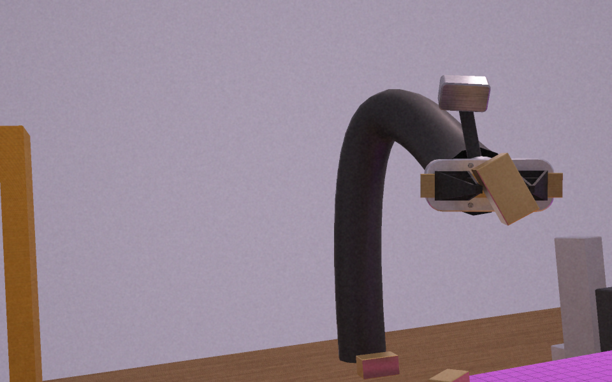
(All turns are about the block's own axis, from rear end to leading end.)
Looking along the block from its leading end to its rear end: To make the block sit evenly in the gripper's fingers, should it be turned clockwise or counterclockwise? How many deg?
clockwise, 29°
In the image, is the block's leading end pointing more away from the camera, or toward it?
toward
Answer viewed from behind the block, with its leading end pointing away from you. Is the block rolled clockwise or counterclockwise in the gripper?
clockwise
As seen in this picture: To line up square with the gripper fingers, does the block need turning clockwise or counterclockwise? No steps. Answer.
clockwise
